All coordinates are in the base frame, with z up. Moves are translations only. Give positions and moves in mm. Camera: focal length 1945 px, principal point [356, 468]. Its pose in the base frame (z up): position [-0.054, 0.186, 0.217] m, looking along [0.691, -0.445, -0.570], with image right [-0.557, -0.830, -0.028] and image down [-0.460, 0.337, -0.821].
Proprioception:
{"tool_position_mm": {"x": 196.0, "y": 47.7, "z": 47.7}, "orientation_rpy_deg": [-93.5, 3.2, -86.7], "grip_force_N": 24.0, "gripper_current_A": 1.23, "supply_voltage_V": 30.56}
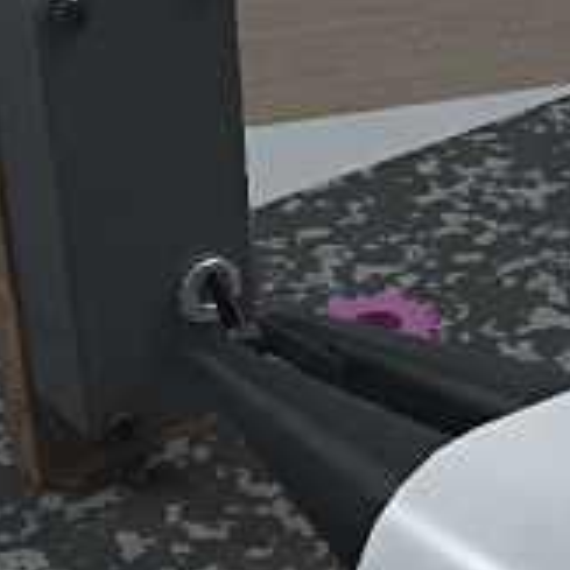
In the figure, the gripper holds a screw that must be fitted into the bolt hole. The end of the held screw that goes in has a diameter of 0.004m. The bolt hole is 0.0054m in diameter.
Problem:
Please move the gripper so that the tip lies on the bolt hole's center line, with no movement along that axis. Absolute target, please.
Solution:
{"x": 196.0, "y": 47.8, "z": 43.8}
